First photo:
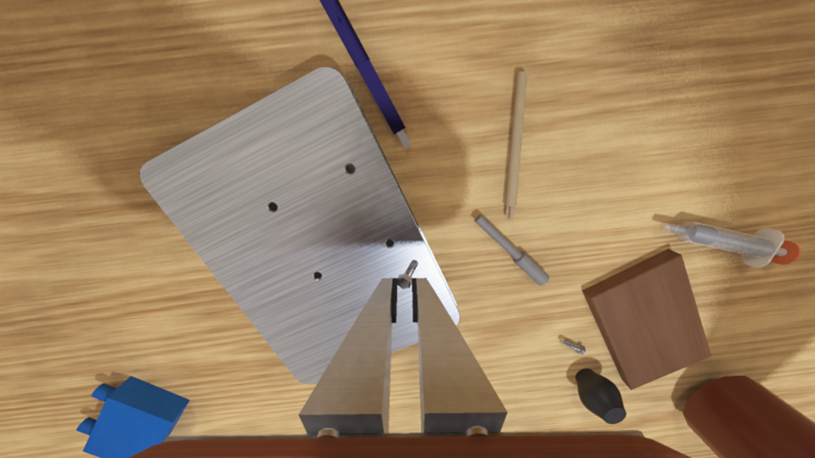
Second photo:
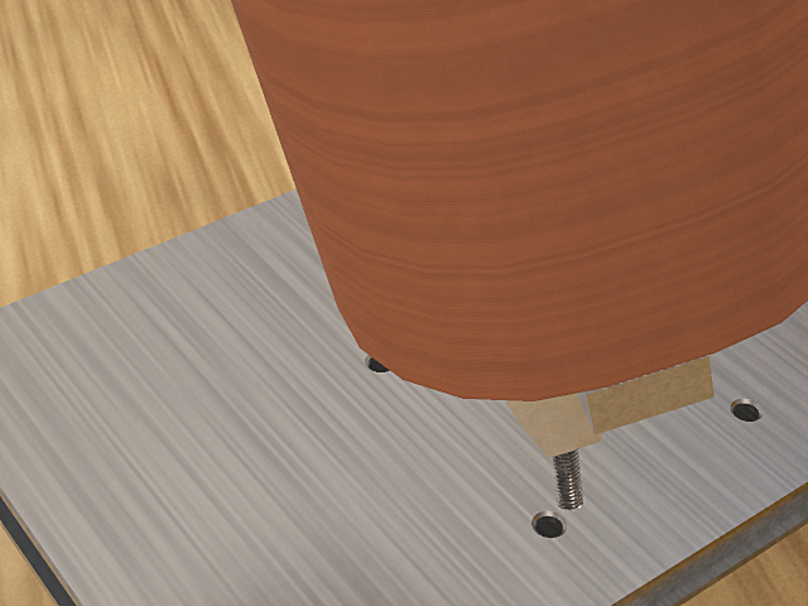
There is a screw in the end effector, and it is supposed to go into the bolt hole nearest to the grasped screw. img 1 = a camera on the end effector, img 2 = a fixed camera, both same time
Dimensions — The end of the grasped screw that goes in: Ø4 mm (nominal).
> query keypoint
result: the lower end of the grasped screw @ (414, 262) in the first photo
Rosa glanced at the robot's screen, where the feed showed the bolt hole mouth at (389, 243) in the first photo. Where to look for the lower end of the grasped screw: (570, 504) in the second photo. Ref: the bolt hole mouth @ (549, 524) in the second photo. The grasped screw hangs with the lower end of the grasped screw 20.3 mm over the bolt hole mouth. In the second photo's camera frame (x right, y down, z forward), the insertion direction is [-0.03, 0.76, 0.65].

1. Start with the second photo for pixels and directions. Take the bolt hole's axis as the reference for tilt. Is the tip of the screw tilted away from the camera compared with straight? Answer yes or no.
no
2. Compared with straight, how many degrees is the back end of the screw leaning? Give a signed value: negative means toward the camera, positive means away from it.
+16.1°
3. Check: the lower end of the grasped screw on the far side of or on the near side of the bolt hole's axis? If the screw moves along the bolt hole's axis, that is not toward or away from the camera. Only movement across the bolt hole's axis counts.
Near side
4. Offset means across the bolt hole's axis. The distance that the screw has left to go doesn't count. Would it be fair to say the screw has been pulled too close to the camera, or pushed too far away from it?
pulled
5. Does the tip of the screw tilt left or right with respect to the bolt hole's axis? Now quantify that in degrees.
12.0° right
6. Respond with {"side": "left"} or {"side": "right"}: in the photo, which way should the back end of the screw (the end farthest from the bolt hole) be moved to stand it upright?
{"side": "right"}
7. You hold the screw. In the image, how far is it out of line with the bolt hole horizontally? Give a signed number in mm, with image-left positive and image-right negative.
-2.7 mm
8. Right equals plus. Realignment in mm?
-2.7 mm
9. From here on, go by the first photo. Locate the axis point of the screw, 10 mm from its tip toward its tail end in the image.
(408, 273)
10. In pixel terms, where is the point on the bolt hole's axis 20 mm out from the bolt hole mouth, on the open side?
(388, 258)
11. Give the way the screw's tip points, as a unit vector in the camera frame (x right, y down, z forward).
[0.30, -0.40, 0.87]
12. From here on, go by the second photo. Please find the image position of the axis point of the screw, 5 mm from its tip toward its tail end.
(567, 475)
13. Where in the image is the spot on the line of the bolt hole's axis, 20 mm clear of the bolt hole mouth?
(561, 439)
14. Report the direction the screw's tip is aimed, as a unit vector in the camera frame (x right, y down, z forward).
[0.13, 0.91, 0.39]
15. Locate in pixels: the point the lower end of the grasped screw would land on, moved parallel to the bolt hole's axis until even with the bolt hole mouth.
(557, 590)
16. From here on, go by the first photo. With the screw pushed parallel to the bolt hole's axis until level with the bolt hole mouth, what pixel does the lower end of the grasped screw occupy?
(413, 247)
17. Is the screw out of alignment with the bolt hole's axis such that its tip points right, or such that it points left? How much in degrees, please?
19.3° right
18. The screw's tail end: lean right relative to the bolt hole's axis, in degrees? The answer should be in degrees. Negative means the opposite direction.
-19.3
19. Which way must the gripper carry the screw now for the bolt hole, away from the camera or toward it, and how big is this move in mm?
Toward the camera, 2.6 mm.
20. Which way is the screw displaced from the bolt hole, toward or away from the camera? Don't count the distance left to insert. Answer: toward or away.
away
